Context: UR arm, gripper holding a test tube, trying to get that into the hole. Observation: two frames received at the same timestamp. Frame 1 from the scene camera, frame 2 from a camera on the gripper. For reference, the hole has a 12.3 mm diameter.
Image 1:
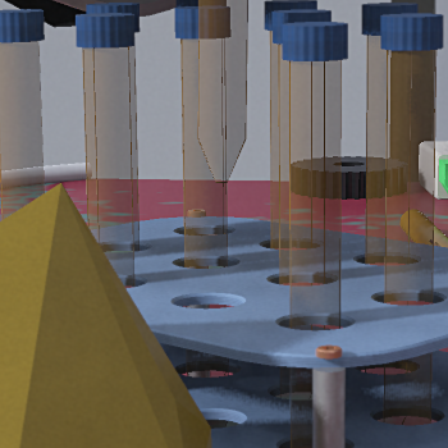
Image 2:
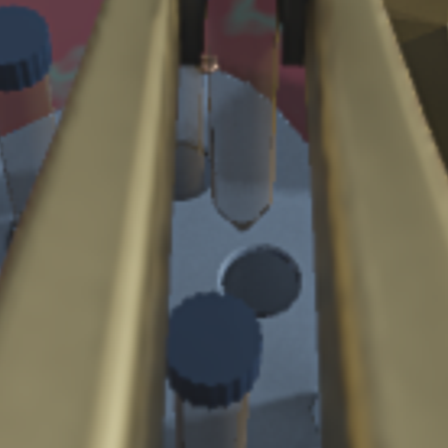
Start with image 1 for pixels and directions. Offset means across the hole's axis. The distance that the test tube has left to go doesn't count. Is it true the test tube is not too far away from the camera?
No
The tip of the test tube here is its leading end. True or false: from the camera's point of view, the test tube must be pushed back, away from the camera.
False
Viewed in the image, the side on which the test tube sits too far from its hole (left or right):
Right
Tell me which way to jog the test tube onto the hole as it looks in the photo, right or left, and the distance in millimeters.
Left, 2.6 millimeters
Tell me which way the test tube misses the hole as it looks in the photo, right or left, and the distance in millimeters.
Right, 2.6 millimeters
